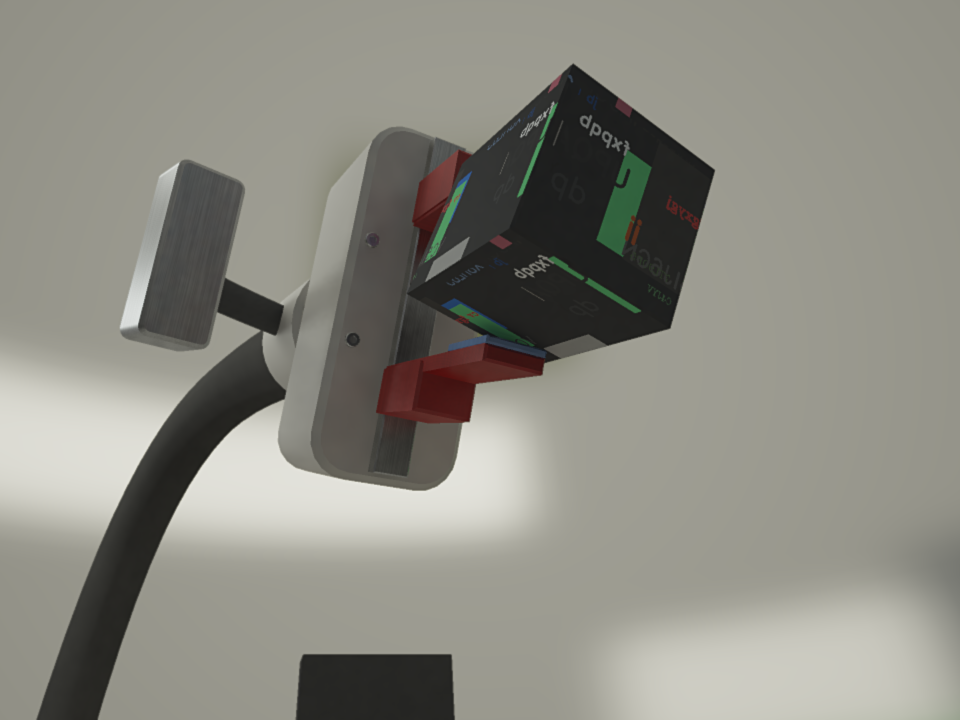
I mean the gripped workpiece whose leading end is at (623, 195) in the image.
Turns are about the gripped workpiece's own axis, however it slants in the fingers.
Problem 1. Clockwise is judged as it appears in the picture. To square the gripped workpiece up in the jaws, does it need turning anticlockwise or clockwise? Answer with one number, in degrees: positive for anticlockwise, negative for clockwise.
+13
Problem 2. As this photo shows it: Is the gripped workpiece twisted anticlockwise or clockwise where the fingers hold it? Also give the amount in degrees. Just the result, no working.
Clockwise, 13 degrees
